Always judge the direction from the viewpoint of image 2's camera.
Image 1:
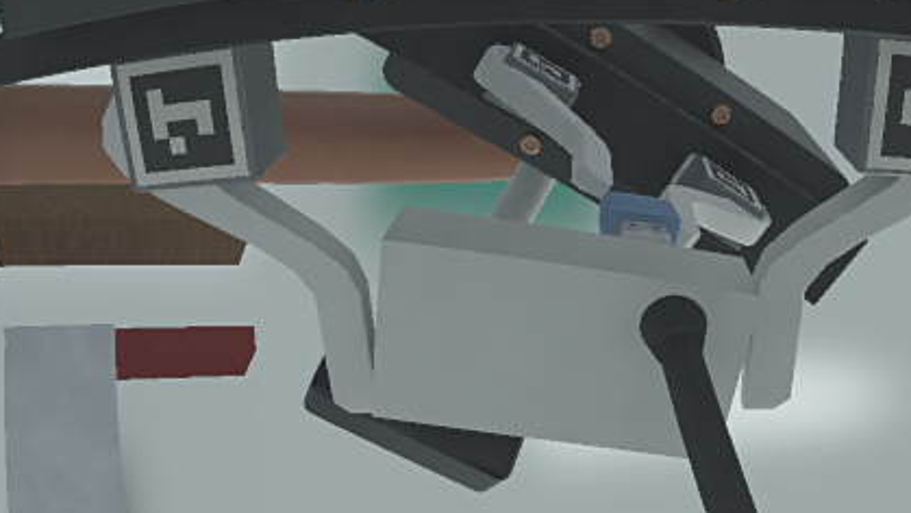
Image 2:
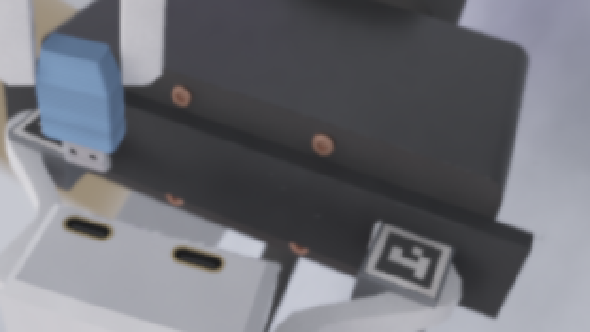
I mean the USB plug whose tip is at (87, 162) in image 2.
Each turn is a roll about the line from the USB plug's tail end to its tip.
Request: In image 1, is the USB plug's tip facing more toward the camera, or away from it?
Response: toward
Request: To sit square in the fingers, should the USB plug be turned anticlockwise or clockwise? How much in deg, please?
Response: 24° anticlockwise
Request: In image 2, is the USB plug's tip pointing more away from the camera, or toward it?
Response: away
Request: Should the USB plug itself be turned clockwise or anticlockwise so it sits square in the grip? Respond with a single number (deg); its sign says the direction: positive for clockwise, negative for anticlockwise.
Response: -24
